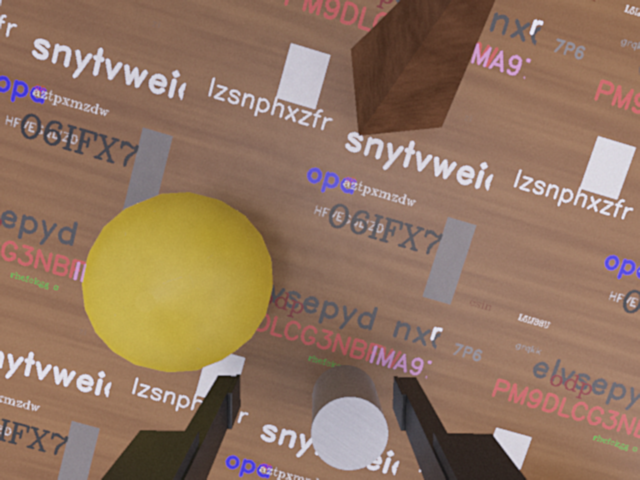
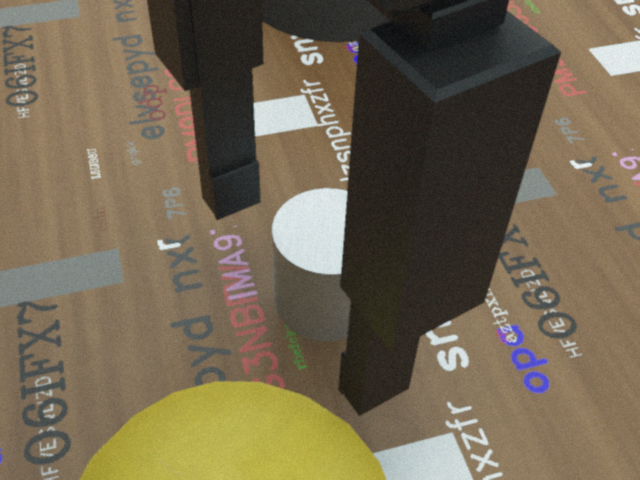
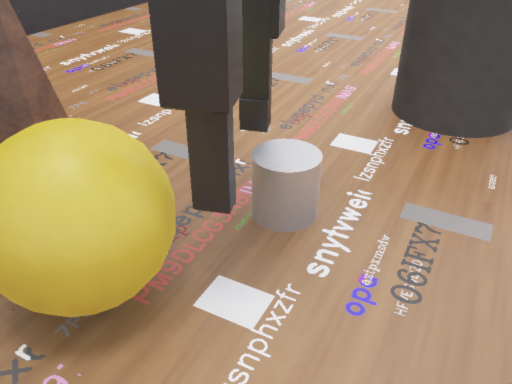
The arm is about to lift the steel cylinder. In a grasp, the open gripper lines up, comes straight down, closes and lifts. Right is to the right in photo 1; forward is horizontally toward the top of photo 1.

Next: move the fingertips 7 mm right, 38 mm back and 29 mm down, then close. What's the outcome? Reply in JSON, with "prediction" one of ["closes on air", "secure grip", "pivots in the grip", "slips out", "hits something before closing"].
{"prediction": "slips out"}
